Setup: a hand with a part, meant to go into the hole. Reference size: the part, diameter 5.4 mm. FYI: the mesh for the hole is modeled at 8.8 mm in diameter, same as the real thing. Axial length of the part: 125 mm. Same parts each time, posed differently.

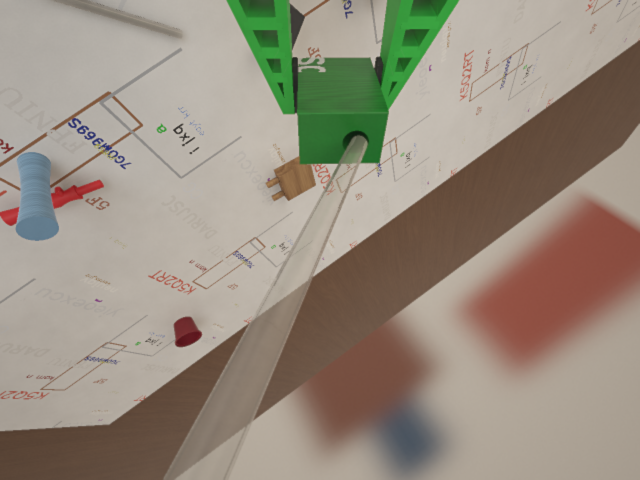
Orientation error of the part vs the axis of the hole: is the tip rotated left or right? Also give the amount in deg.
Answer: Right, 13°
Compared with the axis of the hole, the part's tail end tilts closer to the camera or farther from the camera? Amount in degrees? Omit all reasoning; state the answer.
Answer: Closer, 18°
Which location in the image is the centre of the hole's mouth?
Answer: (355, 142)

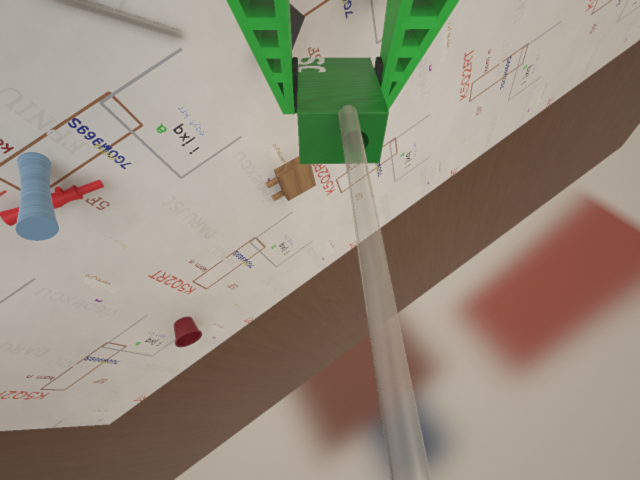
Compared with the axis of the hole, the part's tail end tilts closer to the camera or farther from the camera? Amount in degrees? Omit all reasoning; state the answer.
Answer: Farther, 4°
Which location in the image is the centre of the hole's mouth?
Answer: (355, 142)

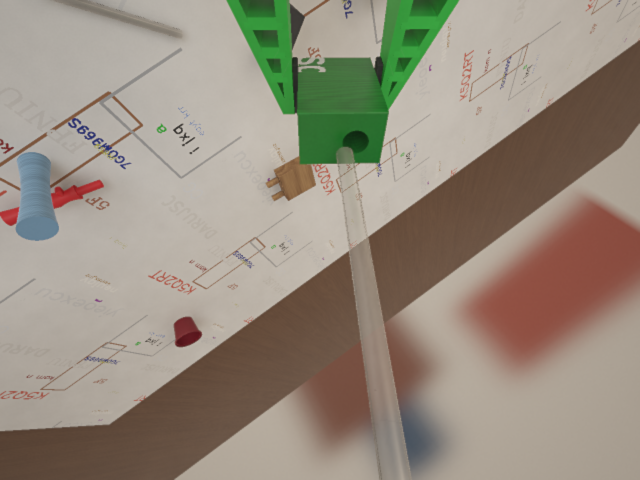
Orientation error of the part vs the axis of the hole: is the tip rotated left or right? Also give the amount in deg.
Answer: 0°
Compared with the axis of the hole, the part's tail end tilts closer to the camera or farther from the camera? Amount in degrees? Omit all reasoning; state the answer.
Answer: Farther, 5°
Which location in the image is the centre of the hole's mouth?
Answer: (355, 142)

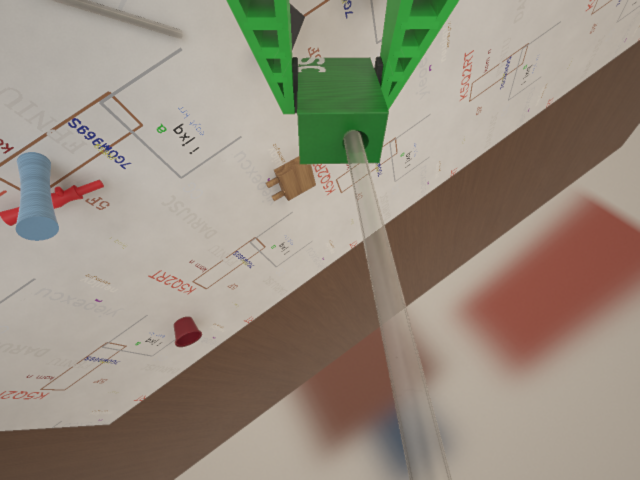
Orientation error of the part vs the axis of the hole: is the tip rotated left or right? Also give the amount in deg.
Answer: Left, 2°
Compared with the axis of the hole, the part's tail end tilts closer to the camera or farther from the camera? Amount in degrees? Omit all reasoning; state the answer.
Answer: Closer, 1°
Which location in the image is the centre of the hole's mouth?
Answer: (355, 142)
